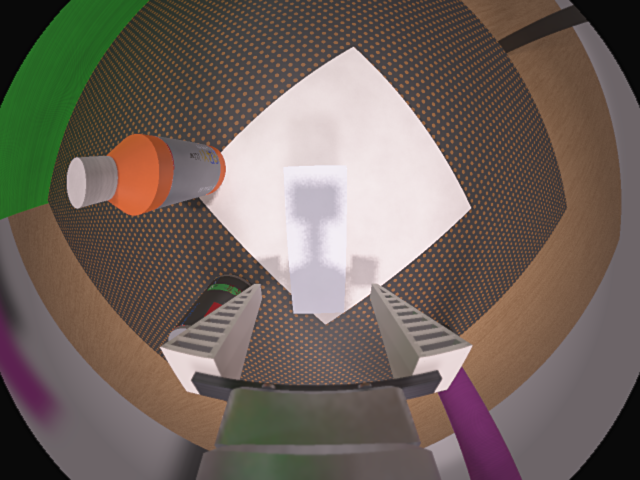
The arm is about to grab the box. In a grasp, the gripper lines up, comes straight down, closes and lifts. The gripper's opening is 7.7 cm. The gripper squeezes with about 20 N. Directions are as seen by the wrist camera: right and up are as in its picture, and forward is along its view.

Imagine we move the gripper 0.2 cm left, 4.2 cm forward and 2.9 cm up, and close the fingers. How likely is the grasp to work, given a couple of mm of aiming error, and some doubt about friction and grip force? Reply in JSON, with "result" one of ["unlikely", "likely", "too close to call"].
{"result": "too close to call"}
